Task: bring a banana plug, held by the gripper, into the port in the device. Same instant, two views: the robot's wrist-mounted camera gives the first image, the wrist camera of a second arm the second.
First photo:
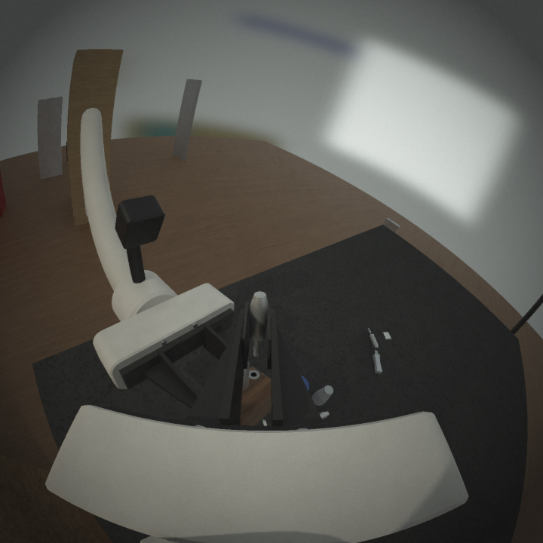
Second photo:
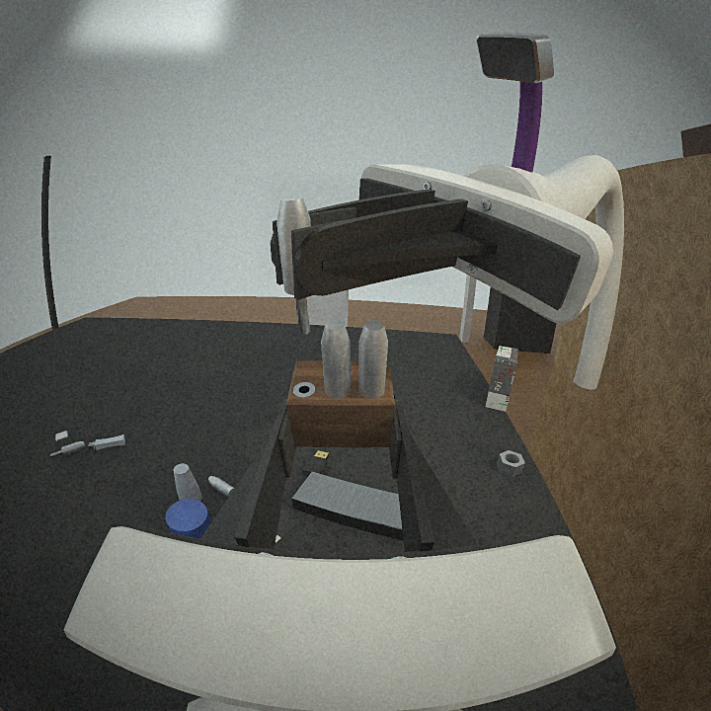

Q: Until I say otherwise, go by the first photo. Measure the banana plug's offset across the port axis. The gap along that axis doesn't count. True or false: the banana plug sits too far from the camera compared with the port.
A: False
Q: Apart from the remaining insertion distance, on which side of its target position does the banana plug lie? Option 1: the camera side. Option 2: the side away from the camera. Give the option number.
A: 1
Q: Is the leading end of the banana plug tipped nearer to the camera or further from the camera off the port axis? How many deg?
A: Nearer, 1°
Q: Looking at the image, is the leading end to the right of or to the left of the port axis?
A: Right
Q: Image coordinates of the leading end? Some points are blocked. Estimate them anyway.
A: (256, 355)
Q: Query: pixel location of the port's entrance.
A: (253, 374)
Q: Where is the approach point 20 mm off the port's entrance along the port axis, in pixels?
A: (254, 356)
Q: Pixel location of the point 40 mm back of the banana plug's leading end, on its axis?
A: (259, 307)
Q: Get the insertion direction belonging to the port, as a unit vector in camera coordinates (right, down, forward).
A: [-0.08, 0.89, 0.45]
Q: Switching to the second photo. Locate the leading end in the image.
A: (304, 332)
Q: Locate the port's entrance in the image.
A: (304, 389)
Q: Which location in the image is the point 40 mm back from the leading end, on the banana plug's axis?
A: (293, 225)
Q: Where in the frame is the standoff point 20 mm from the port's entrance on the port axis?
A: (298, 349)
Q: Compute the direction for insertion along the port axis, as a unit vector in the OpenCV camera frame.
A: [0.00, 0.80, 0.60]
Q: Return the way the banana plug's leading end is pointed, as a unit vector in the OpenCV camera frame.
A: [0.01, 0.80, 0.60]
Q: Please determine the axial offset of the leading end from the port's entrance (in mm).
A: 25.7 mm
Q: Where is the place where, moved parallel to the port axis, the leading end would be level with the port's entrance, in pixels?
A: (310, 384)
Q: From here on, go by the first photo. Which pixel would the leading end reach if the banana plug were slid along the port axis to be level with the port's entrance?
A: (254, 378)
